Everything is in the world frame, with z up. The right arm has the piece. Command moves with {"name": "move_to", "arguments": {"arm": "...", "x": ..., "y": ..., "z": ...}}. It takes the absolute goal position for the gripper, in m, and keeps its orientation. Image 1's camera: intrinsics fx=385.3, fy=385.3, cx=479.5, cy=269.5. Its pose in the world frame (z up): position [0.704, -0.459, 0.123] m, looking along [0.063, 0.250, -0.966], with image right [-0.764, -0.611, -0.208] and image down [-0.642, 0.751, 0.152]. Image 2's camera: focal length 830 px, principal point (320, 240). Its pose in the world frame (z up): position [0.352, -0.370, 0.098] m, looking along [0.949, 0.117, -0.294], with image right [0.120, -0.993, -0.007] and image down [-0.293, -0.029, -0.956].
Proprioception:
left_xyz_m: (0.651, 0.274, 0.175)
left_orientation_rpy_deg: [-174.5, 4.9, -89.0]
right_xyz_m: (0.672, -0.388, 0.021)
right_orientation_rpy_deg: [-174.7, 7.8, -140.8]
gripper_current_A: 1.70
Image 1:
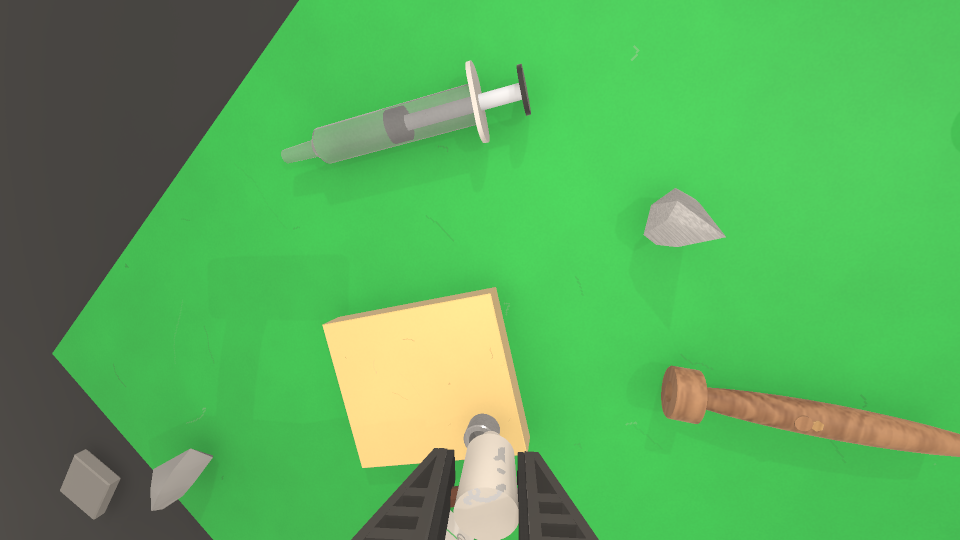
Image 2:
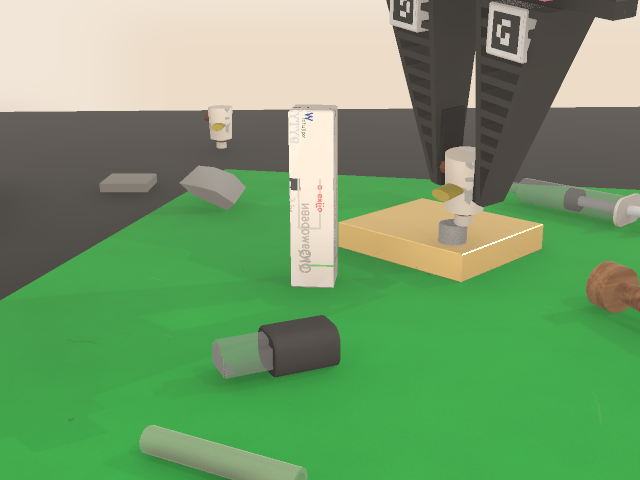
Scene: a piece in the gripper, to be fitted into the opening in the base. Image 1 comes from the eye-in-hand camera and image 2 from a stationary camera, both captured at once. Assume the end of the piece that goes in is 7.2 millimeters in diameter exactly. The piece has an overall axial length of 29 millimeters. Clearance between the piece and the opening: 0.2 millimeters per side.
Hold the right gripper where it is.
{"name": "move_to", "arguments": {"arm": "right", "x": 0.672, "y": -0.388, "z": 0.021}}
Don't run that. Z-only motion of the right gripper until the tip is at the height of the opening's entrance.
{"name": "move_to", "arguments": {"arm": "right", "x": 0.672, "y": -0.388, "z": 0.020}}
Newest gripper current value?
1.70 A
